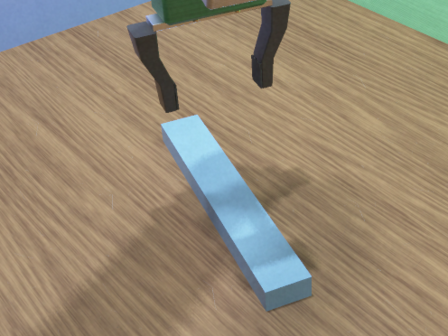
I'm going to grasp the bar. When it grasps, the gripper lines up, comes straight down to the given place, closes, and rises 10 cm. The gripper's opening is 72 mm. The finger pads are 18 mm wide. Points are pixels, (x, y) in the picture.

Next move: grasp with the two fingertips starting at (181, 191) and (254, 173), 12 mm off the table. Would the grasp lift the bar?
Yes
